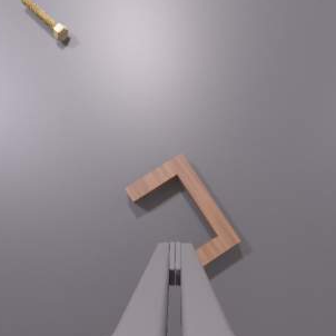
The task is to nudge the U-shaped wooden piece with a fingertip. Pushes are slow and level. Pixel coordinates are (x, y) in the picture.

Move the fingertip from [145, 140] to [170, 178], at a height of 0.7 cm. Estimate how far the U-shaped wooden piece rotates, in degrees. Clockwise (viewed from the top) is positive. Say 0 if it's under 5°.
0

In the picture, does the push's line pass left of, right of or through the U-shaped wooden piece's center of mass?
Through it

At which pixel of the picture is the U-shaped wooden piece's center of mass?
[189, 210]
